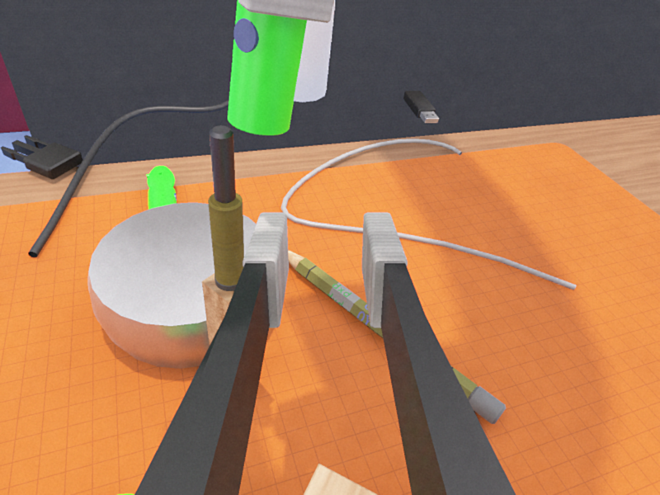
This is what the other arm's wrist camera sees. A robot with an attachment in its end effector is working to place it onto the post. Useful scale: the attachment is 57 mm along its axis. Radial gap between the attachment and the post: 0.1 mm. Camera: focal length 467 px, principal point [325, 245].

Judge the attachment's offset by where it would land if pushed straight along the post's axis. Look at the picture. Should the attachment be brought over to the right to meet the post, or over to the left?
left

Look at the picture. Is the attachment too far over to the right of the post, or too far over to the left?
right

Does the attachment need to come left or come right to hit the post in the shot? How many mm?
Left, 10 mm

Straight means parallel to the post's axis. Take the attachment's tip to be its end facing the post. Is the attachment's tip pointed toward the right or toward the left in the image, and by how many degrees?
Toward the left, 7°

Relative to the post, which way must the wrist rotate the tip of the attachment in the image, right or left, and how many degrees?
Right, 7 degrees

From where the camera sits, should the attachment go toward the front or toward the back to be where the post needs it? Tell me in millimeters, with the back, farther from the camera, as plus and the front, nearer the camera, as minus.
+2 mm

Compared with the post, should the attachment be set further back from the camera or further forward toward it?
Further back

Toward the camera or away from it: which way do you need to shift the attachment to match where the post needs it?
Away

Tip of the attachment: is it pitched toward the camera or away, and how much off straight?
Toward, 7°

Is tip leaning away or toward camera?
toward

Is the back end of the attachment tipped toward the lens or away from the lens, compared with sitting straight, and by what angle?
Away from the lens, 7°
